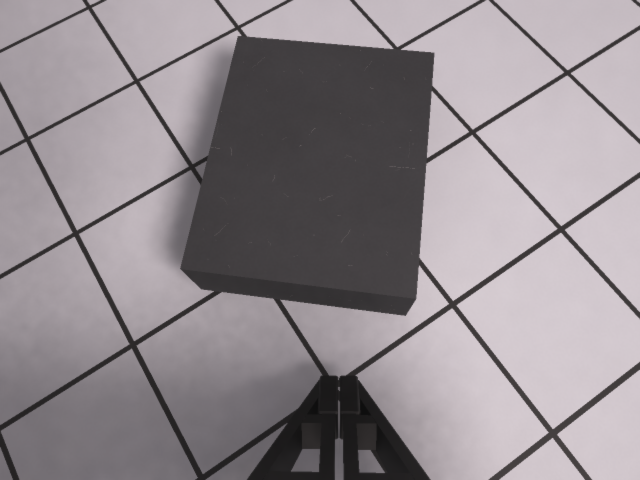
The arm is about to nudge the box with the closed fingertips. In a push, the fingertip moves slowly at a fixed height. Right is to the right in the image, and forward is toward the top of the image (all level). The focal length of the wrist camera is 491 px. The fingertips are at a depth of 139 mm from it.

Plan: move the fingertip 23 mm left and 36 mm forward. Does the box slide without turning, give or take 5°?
No

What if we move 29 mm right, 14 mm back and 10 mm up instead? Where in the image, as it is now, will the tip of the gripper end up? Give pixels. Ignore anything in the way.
[456, 442]

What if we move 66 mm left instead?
[108, 388]

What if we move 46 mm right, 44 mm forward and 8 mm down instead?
[479, 248]

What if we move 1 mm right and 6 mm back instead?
[341, 410]
